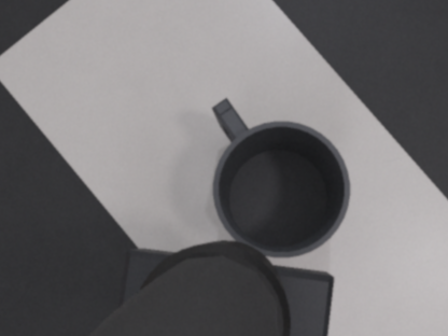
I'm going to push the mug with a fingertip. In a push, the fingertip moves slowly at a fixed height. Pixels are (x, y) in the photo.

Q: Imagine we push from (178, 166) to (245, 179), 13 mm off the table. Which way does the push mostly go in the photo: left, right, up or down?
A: right

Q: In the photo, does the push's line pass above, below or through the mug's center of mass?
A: Through it

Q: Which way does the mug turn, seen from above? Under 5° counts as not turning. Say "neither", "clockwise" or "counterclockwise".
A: neither
